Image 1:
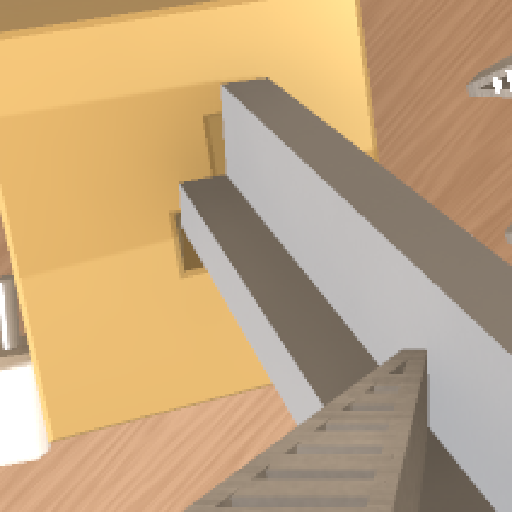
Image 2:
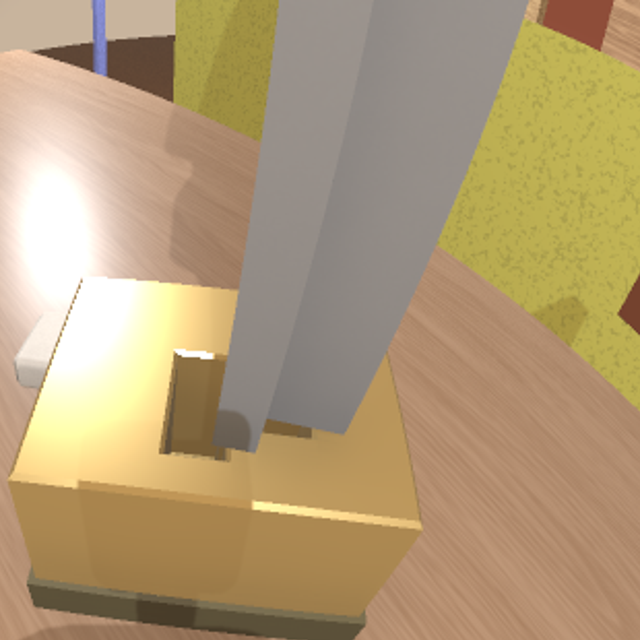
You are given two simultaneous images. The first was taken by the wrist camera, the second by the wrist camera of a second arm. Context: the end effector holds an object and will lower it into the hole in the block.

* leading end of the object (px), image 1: (248, 147)
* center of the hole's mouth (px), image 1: (251, 185)
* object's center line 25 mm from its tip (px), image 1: (282, 183)
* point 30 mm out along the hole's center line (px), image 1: (266, 241)
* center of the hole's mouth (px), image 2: (242, 405)
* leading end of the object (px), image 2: (284, 404)
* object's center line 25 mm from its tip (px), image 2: (308, 330)
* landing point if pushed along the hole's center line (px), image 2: (282, 411)
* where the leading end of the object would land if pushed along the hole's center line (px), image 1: (247, 144)
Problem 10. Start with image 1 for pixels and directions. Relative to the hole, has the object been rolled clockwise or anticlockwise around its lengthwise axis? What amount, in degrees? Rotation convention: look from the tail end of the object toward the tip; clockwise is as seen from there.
5° clockwise
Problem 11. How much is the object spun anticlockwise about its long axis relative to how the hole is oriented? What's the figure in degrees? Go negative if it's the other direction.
-5
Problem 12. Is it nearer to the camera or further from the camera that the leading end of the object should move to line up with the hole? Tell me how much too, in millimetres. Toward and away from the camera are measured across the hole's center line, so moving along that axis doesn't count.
9.3 mm further
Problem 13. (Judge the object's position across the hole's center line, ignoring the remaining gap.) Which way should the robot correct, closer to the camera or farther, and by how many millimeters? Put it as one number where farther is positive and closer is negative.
+9.3 mm
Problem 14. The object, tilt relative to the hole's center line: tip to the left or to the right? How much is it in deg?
9° left
